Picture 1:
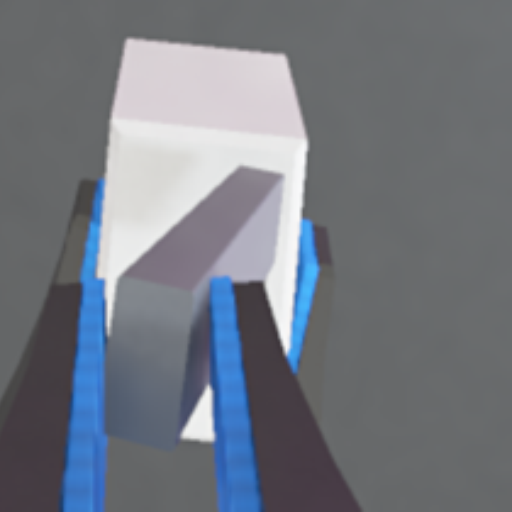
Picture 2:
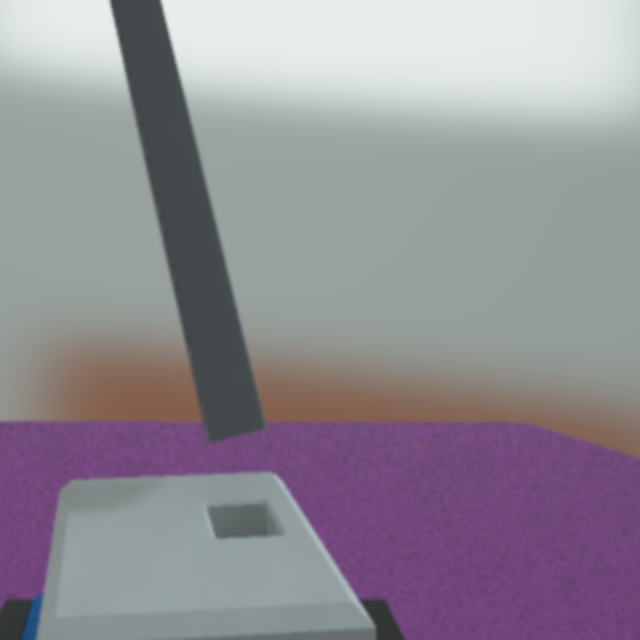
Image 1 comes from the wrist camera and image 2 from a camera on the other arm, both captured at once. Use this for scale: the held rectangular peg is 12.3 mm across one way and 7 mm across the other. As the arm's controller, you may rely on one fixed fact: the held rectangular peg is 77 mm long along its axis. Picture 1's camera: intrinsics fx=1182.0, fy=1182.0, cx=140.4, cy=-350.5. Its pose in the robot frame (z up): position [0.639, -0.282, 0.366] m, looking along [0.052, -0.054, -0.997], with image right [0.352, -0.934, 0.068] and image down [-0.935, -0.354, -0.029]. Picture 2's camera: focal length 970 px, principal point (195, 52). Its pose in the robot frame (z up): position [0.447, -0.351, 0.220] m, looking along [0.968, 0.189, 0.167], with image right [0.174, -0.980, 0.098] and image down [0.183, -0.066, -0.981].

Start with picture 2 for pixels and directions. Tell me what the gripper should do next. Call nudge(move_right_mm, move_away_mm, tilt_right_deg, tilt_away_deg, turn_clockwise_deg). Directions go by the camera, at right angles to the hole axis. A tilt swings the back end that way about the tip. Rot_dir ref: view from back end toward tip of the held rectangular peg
nudge(0.5, -11.5, 13, -12, -2)
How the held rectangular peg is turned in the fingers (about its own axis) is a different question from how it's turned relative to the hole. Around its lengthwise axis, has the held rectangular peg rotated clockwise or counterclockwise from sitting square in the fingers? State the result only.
clockwise
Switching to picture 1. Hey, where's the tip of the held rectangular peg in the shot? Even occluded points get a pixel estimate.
(256, 213)
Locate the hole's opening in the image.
(241, 271)
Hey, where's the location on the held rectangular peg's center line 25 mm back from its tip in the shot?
(231, 246)
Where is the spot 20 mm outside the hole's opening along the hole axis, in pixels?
(247, 344)
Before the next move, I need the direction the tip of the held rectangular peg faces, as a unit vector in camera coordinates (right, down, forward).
[0.22, 0.28, 0.94]
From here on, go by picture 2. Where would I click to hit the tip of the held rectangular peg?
(235, 435)
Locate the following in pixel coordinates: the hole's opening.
(241, 517)
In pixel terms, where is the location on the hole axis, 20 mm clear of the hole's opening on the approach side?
(238, 338)
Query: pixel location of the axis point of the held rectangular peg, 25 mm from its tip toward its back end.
(191, 245)
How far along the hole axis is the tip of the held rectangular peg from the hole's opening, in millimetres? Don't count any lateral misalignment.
6.4 mm
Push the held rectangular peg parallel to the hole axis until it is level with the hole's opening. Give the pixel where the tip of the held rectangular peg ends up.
(236, 488)
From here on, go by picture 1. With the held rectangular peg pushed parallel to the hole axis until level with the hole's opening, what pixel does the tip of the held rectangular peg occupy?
(254, 195)
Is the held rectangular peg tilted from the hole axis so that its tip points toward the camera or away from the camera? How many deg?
15° away
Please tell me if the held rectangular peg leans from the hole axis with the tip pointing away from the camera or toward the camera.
away
